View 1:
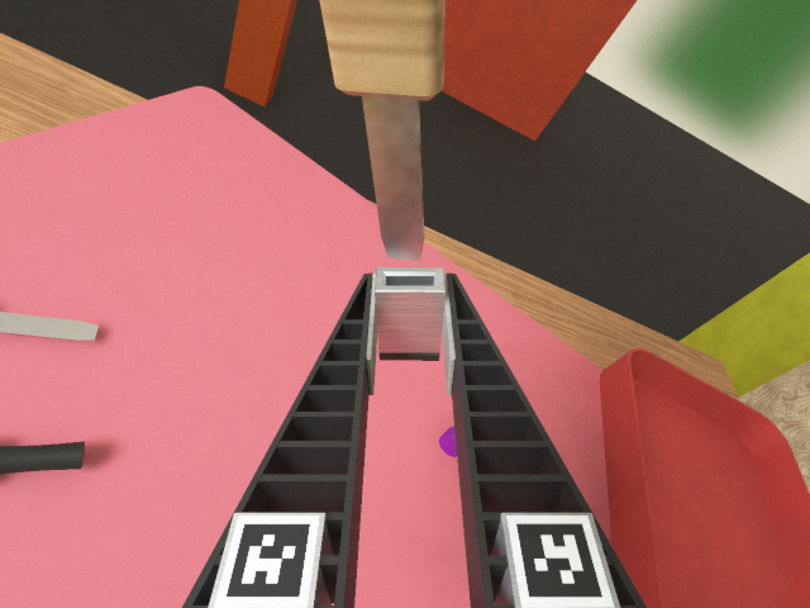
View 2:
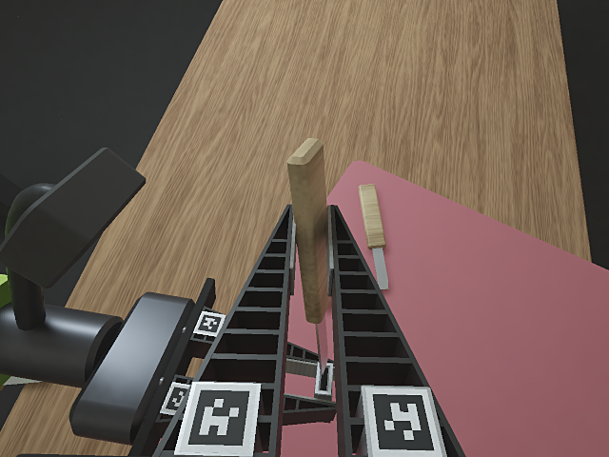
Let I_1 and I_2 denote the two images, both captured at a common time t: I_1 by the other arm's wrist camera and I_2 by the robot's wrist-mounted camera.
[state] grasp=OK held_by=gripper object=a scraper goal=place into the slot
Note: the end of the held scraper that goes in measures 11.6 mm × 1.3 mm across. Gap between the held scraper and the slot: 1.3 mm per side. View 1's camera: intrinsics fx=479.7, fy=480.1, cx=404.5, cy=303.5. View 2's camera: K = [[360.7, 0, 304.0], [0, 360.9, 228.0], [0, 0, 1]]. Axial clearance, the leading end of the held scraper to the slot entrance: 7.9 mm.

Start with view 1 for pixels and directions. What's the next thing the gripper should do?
Swing the scraper's back end 3 degrees to the right and 4 degrees away from the viewer, pivoting on its tip. Roll it 13 degrees anticlockwise, as seen from its back end. Move the scraper 1.6 mm to the right. Then slide it straight in.
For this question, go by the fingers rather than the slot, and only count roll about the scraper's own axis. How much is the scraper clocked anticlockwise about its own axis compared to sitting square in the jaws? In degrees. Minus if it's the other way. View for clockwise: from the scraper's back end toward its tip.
-19
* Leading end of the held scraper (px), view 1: [404, 258]
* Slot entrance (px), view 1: [410, 278]
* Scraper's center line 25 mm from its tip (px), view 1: [398, 187]
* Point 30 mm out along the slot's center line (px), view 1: [410, 193]
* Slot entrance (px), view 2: [324, 377]
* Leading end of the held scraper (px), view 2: [324, 368]
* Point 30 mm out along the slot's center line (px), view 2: [324, 348]
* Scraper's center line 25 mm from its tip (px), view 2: [322, 340]
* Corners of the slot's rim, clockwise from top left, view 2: [321, 366], [328, 367], [326, 389], [319, 389]
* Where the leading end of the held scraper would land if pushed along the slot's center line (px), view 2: [324, 375]
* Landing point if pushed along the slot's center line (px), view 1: [404, 278]
